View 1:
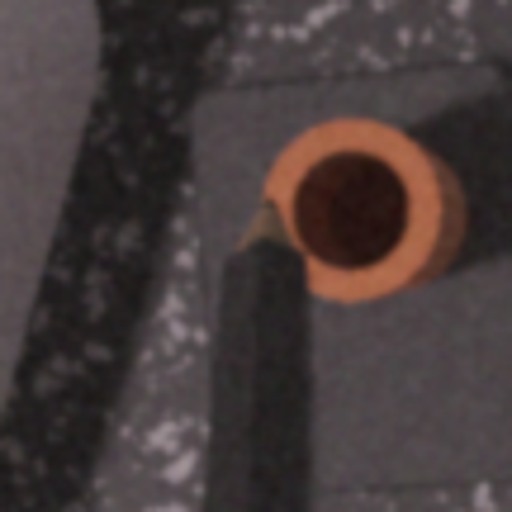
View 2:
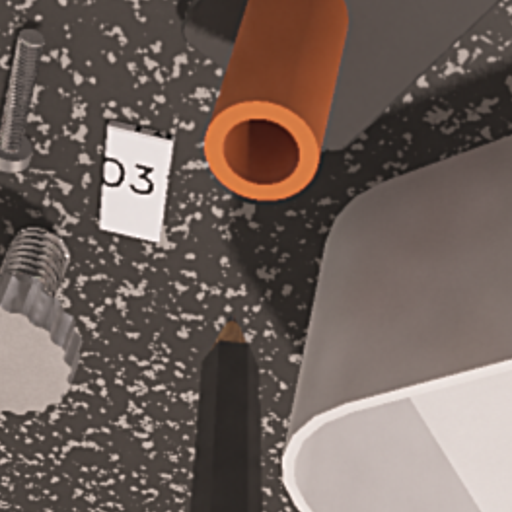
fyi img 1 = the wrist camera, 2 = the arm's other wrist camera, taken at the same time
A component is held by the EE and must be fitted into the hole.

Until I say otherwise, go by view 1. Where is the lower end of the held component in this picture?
(270, 201)
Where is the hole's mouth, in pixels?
(350, 210)
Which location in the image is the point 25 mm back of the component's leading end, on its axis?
(267, 303)
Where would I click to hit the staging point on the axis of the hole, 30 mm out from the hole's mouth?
(315, 204)
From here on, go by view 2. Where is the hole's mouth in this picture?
(261, 152)
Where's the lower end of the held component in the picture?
(232, 318)
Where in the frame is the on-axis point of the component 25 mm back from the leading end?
(230, 379)
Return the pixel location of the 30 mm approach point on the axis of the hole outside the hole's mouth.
(232, 258)
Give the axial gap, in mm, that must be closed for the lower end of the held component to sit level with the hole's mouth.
42.4 mm
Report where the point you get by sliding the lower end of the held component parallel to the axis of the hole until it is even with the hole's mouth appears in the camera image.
(272, 162)
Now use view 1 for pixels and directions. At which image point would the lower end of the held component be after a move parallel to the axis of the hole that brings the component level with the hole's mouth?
(327, 210)
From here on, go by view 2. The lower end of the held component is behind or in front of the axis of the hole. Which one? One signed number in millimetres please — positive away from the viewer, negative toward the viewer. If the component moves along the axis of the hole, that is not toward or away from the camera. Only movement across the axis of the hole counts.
+1.5
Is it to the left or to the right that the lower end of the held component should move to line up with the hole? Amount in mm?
2.4 mm left
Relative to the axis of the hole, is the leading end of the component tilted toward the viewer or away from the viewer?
Away
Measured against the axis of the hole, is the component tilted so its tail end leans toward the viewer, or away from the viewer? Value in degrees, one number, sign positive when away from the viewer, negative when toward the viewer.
-24
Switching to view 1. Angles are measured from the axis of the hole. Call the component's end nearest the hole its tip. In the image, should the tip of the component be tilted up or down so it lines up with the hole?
down
